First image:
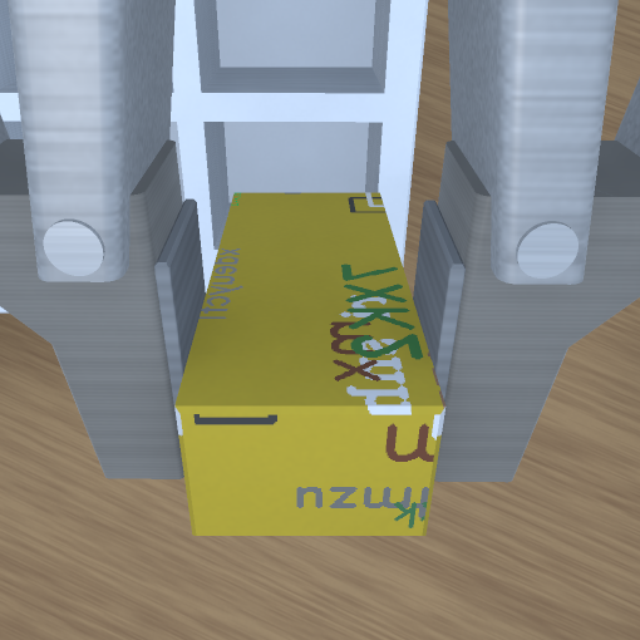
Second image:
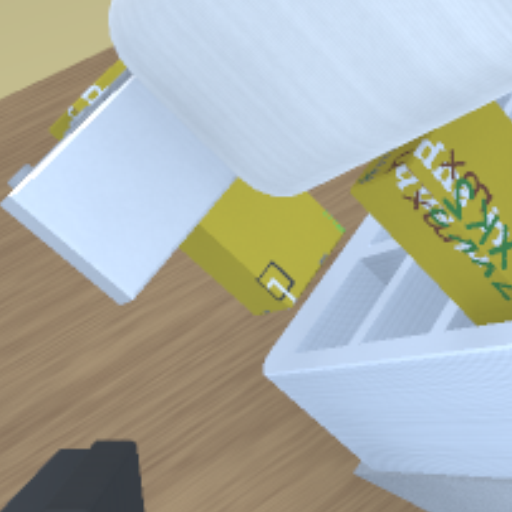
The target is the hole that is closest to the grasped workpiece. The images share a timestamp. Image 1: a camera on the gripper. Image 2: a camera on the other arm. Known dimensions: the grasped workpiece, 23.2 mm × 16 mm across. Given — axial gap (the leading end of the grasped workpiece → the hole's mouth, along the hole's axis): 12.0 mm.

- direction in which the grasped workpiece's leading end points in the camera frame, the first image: [0.00, -0.56, 0.83]
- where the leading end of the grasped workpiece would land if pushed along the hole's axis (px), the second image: (337, 309)
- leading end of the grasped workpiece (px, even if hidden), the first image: (306, 238)
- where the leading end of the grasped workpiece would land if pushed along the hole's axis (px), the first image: (307, 213)
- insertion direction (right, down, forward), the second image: [0.64, 0.66, 0.39]
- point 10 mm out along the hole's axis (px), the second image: (323, 269)
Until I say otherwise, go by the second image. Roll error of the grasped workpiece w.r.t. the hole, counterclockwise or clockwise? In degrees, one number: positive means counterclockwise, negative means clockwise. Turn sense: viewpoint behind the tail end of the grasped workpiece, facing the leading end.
0.0
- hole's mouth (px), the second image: (353, 298)
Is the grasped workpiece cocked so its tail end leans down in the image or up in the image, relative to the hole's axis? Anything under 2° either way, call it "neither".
neither
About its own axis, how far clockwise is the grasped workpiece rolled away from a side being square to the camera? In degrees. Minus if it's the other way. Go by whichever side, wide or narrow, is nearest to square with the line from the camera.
-26.7
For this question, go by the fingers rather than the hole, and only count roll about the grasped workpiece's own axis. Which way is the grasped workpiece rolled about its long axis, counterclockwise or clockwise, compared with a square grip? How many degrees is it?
0.0°
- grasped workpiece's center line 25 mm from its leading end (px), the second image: (220, 197)
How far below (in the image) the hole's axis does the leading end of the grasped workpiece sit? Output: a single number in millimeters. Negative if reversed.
4.3
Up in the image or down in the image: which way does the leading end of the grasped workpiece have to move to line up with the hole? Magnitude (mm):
4.3 mm up
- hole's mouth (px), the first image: (293, 189)
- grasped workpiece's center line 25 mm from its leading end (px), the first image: (307, 309)
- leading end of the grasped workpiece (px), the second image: (301, 274)
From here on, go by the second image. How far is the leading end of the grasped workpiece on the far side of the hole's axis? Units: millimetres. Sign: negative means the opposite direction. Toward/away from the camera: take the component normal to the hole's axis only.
2.8
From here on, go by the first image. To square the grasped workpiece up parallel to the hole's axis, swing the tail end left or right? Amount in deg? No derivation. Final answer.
0.6° left
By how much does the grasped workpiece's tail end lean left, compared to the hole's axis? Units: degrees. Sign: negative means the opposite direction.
-0.6
